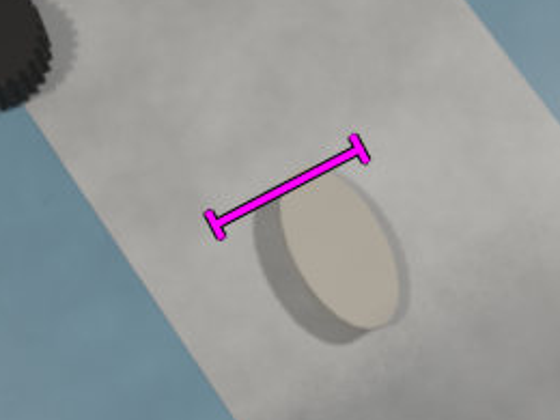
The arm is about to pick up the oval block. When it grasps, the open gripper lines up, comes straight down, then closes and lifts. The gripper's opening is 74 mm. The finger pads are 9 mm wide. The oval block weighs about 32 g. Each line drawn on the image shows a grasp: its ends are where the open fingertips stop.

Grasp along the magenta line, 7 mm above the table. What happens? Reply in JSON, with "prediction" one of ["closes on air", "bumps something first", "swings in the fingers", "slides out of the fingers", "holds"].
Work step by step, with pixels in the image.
Open fingertips: [215, 224] and [359, 148]
Way in: clear.
The fingers overlap it by 8 mm from their tips.
They meet a corner or a slope.
That's too steep for friction to hold.
Answer: {"prediction": "slides out of the fingers"}
